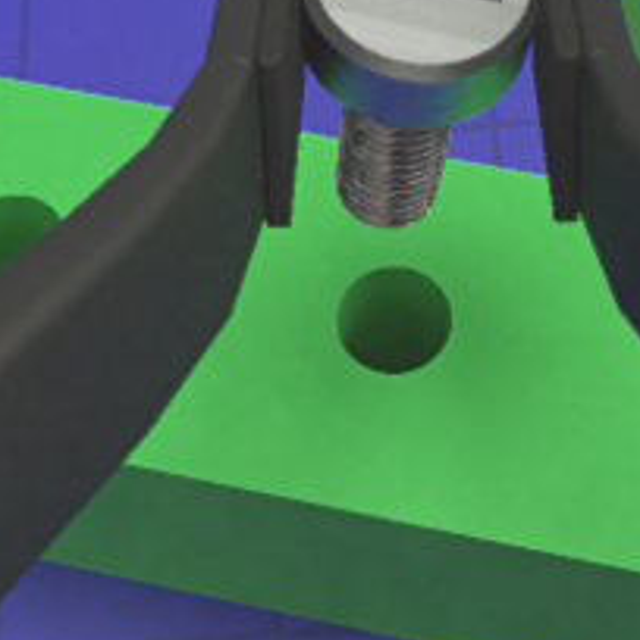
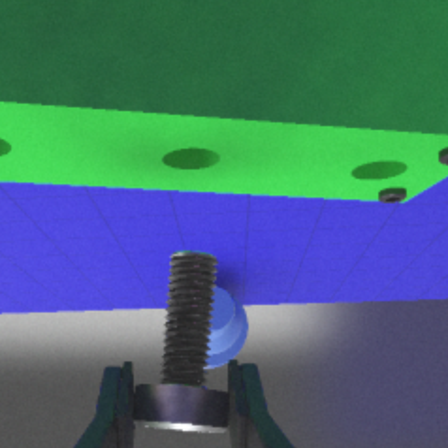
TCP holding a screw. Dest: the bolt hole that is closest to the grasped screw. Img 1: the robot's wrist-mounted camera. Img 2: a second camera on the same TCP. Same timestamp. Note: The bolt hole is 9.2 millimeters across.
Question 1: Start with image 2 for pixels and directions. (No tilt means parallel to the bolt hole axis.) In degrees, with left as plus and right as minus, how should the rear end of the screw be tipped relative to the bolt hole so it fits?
-6°
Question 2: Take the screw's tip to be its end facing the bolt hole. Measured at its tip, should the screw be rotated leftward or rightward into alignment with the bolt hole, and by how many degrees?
Leftward, 6°
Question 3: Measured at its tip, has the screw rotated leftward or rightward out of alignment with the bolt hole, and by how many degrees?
Rightward, 6°
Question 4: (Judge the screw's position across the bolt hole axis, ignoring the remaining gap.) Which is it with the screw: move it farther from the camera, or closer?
Move it closer to the camera, 4 mm.
